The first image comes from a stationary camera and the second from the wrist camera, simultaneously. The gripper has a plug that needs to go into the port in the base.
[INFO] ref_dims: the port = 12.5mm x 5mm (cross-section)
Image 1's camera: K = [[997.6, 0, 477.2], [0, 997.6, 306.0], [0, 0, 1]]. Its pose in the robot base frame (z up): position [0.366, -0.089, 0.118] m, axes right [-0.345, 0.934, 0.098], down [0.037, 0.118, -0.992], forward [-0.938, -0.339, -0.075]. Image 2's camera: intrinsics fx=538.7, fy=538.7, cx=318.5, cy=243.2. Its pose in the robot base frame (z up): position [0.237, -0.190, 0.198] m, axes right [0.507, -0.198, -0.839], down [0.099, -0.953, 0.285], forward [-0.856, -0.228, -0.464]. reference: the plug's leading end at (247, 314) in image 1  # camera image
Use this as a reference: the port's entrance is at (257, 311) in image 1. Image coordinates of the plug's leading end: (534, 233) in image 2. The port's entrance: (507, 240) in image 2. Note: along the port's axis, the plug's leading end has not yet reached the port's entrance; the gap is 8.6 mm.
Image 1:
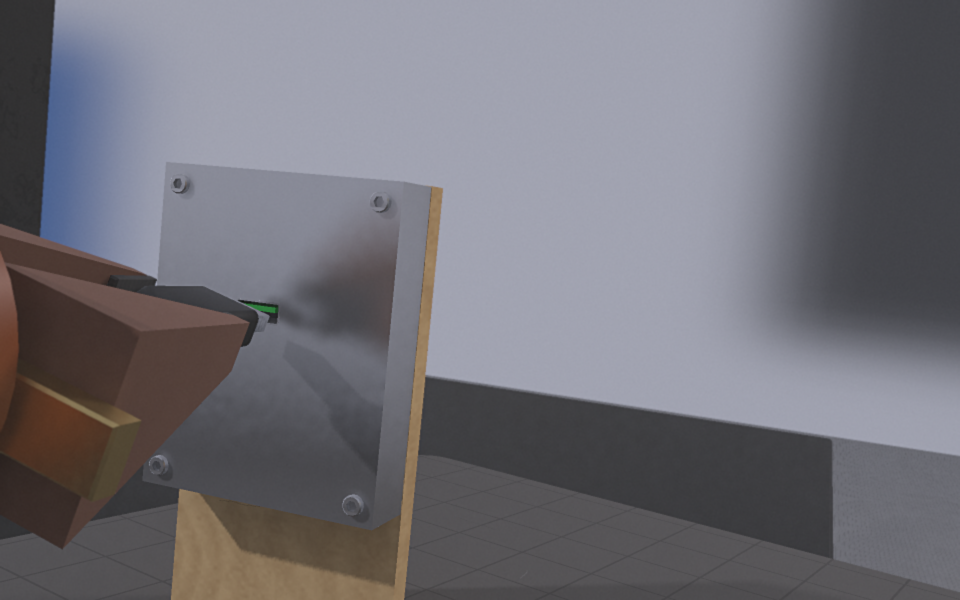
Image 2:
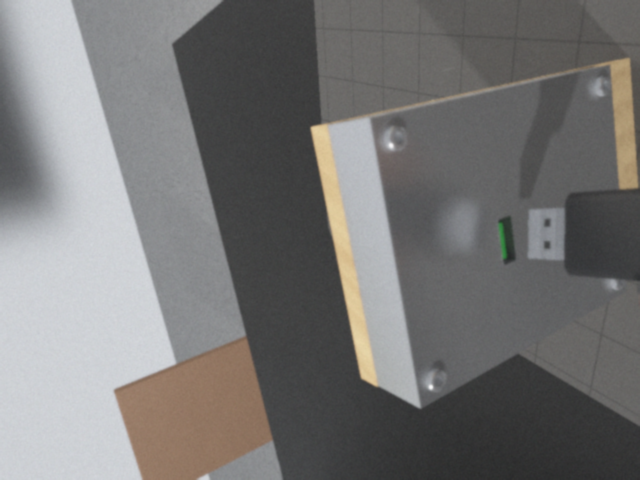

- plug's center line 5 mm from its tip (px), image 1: (237, 315)
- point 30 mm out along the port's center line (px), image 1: (186, 317)
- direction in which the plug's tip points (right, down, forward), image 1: [0.26, -0.02, 0.97]
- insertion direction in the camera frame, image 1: [0.34, -0.04, 0.94]
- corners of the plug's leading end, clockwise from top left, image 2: (528, 209), (540, 209), (540, 257), (527, 258)
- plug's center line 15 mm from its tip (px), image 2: (589, 234)
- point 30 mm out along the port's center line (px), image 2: (620, 253)
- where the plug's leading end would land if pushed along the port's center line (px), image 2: (506, 231)
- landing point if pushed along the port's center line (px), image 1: (265, 313)
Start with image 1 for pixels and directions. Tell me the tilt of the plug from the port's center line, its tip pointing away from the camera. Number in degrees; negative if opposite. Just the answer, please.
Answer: 5.3
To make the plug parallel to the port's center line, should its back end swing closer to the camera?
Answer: no
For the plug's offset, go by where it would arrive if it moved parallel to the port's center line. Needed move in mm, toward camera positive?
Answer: -2.5 mm
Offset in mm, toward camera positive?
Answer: 2.5 mm
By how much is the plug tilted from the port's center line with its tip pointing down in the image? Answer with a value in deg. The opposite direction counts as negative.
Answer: 0.7
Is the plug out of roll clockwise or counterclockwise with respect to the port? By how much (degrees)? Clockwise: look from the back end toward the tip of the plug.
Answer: 16.3° clockwise
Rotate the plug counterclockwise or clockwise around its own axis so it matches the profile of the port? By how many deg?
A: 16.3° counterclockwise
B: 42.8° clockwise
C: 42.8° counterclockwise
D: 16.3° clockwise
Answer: A
